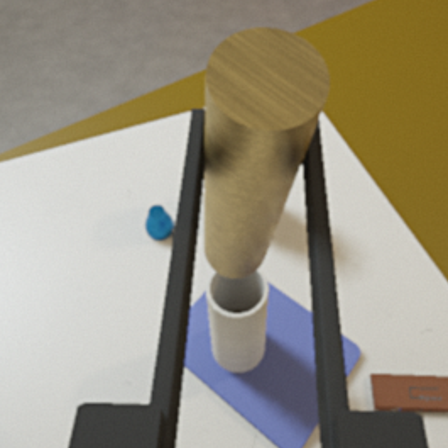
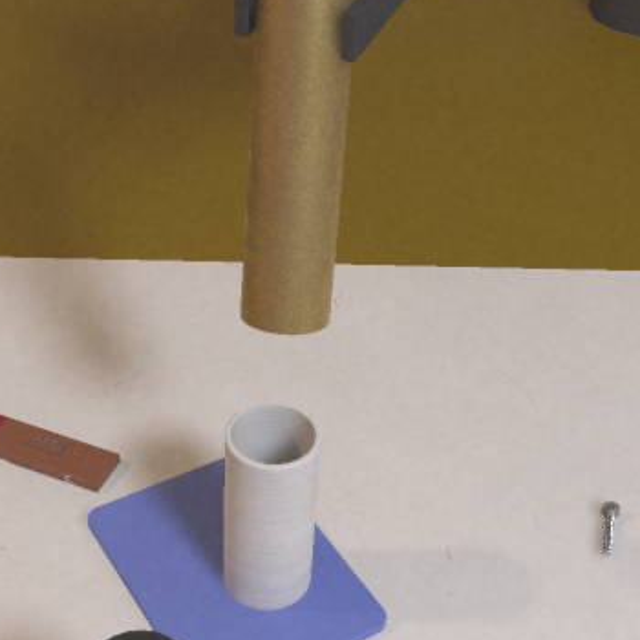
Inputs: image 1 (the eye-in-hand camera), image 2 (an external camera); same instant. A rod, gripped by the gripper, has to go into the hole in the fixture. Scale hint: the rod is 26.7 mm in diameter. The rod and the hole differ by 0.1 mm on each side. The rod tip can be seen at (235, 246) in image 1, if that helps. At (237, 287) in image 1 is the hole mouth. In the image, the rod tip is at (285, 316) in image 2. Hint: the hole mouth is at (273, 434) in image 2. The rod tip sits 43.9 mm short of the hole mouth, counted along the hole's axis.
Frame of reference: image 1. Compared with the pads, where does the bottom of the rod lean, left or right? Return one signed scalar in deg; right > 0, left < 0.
-4.5
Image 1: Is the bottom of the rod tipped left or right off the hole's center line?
Left
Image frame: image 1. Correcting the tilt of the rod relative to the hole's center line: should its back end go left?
Yes
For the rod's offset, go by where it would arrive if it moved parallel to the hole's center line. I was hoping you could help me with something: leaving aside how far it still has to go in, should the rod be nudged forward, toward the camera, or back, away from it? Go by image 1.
back
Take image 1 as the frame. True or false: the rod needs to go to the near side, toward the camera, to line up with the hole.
False
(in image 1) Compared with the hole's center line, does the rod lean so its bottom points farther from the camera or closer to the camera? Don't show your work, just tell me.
Farther
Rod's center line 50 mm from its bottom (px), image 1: (243, 202)
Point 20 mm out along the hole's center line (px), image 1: (236, 265)
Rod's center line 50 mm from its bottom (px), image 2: (296, 153)
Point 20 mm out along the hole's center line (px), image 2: (275, 386)
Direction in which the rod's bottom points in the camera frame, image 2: [-0.08, 0.92, 0.39]
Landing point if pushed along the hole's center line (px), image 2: (280, 424)
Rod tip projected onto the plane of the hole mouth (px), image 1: (236, 296)
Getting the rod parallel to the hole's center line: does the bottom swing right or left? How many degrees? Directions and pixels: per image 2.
Right, 1.3°
